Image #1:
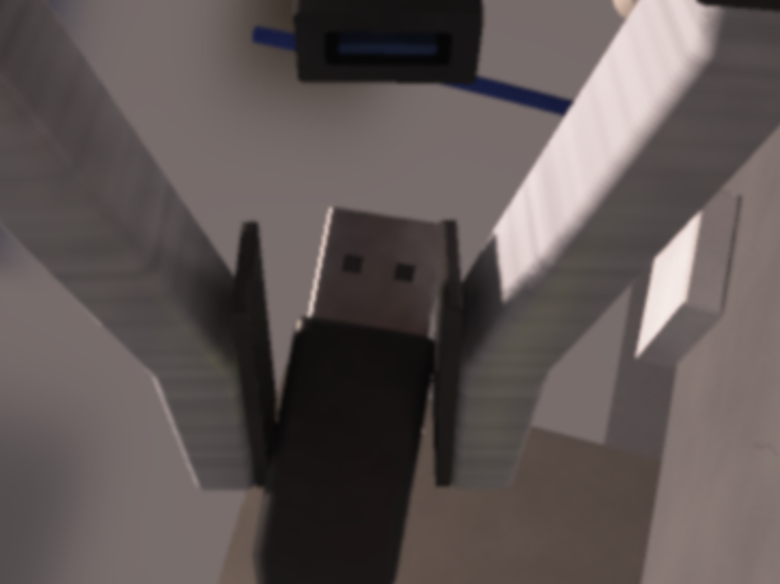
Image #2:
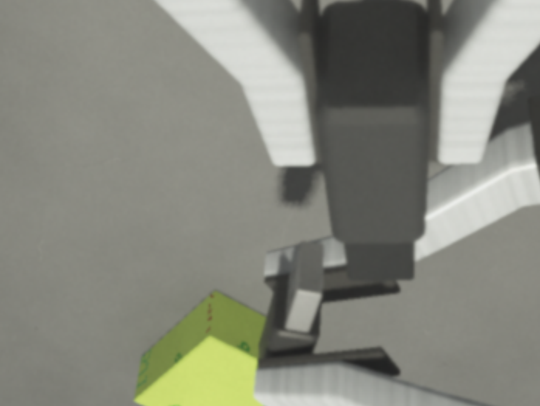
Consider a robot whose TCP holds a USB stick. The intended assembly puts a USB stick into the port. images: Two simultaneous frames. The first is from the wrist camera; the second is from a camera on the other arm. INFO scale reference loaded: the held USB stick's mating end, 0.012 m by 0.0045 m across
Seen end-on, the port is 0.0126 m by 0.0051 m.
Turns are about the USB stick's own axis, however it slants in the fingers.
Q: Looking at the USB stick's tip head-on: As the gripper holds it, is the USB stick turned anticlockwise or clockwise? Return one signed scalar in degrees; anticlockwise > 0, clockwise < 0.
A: -1.6
